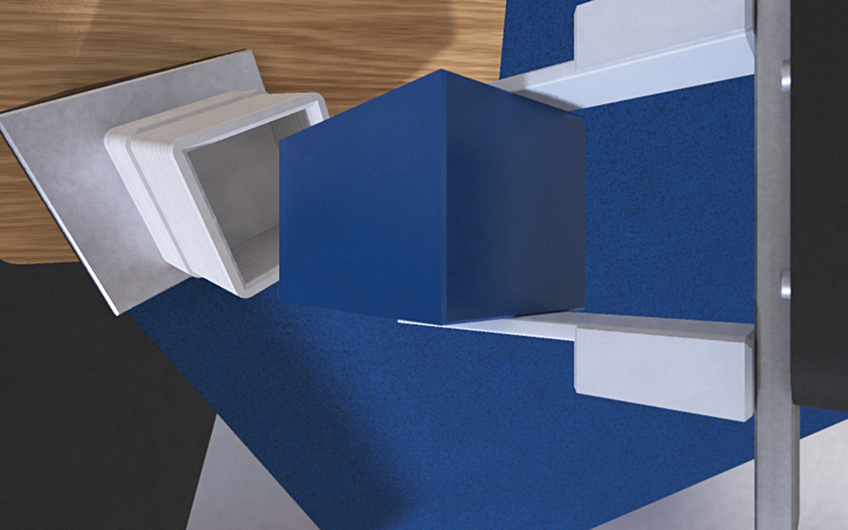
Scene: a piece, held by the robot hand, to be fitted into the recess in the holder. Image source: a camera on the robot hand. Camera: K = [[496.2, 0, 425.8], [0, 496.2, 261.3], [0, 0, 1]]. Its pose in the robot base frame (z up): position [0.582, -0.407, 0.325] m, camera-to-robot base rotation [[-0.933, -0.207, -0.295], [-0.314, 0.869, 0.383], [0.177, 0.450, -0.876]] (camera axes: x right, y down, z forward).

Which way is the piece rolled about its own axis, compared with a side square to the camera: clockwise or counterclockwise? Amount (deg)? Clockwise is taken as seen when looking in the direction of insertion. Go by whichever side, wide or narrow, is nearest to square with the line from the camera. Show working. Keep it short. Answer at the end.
Across its leading end, its midline runs from (348, 154) to (348, 295)
Square to the camera, that would run from (339, 153) to (356, 294)
So it's rolled about 8° clockwise
=> 8 degrees clockwise
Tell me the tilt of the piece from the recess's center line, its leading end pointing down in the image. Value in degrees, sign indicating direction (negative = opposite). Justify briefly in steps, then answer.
Leading end at (348, 225)
50 mm back along its center line: (438, 215)
If it were straight, that would be at (449, 251)
The difference has a component of 31.7 px up in the image
At about 3.37 px/mm, that's 31.7 / 3.37 = 9.4 mm
Its tail end leans asin(9.4 / 50) = 11° that way, so its leading end points down in the image
=> 11
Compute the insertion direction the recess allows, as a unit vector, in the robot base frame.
[0.52, 0.30, -0.80]
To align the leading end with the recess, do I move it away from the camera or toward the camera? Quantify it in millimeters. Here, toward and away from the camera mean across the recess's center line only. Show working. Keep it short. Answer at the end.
Leading end at (348, 225), recess at (281, 194)
Gap along the axis ≈ 56.4 mm
Pushed straight in, it lands at (269, 205)
Its miss has a component of 9.3 px toward the camera
Scale that way ≈ 2.02 px/mm
Offset = 9.3 / 2.02 = 4.6 mm
=> 4.6 mm away
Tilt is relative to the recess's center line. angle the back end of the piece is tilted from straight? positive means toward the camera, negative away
+9°
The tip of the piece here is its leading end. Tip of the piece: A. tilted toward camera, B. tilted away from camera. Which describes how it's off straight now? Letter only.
B
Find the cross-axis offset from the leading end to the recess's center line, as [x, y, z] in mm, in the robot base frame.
[-3.9, -4.7, -4.3]
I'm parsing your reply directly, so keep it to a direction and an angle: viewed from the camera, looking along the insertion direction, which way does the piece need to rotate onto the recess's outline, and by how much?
counterclockwise 28°
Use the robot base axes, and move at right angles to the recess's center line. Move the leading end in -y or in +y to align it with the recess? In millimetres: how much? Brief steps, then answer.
Move down in the image ≈ -5.9 mm, along [0.00, 0.94, 0.35]
Move away from the camera ≈ 4.6 mm, along [-0.85, 0.18, -0.49]
y: -5.9 × 0.94 + 4.6 × 0.18 = -4.7 mm
=> 4.7 mm -y
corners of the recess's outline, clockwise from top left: (188, 152), (315, 105), (351, 225), (247, 285)
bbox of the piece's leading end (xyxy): [280, 143, 404, 299]
